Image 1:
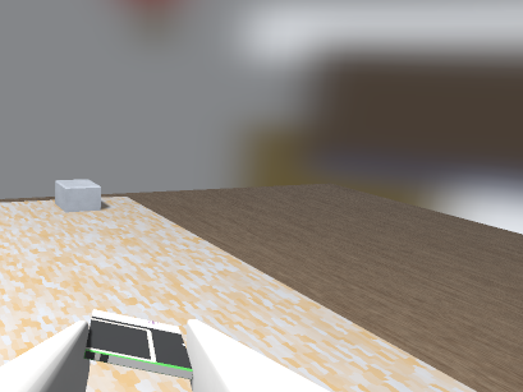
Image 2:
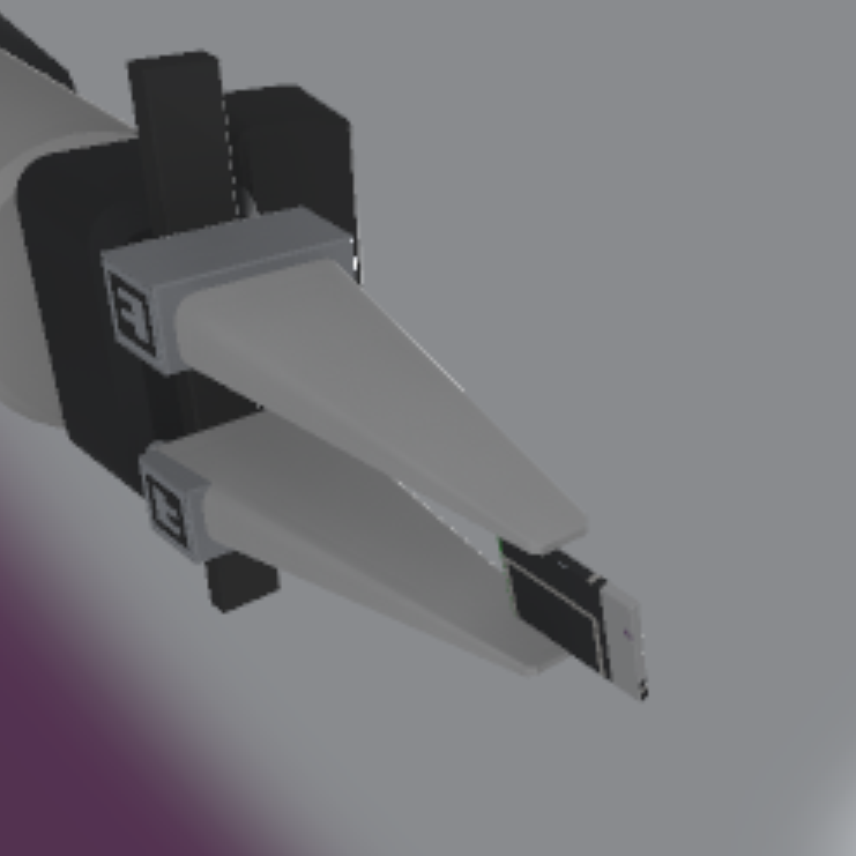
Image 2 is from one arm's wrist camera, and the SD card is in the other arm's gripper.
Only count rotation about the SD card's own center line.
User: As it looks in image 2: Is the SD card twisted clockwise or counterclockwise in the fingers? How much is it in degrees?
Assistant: Counterclockwise, 13°

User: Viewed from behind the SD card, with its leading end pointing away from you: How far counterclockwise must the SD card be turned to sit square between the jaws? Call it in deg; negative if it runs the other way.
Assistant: 13

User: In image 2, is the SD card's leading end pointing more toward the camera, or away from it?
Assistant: Toward

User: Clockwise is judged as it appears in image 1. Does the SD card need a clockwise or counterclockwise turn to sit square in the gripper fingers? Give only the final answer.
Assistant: Counterclockwise

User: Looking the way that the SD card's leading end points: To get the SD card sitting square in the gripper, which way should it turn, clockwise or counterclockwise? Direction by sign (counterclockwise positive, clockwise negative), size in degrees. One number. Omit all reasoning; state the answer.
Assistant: 13
